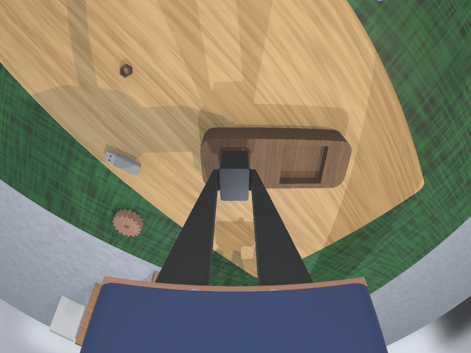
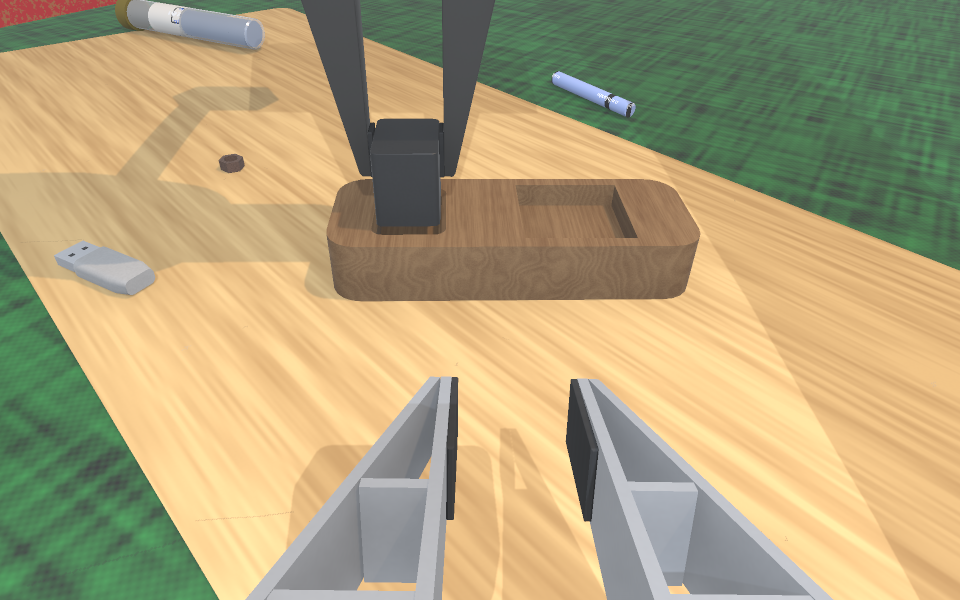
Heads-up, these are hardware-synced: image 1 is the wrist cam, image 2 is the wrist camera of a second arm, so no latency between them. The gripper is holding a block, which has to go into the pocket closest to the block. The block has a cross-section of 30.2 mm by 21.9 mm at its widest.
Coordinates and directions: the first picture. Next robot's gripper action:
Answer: It's lined up and straight, so push it straight in.
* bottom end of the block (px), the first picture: (234, 166)
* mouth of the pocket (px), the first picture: (234, 165)
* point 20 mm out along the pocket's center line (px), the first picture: (234, 179)
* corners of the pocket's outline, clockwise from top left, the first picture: (220, 149), (248, 149), (247, 180), (221, 180)
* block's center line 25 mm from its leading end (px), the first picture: (234, 184)
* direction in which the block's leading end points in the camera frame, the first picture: [0.00, -0.57, 0.82]
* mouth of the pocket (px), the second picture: (410, 210)
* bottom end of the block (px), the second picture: (410, 205)
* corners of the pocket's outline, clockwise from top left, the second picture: (382, 190), (441, 190), (441, 232), (375, 232)
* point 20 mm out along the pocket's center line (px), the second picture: (407, 158)
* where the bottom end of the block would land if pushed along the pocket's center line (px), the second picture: (410, 210)
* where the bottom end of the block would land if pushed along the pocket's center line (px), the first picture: (234, 165)
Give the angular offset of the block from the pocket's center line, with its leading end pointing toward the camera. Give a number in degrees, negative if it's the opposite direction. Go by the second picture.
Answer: 0
